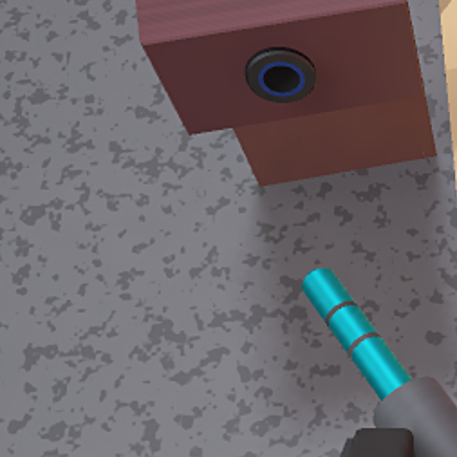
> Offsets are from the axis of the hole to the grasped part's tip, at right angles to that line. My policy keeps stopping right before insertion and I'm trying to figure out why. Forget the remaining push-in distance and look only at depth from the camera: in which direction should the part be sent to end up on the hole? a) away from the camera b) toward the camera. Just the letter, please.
b
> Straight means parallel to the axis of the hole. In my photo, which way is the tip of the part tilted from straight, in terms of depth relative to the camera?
Away from the camera
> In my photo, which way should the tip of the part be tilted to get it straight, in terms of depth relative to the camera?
Toward the camera
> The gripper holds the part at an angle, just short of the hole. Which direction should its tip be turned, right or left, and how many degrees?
Right, 23 degrees
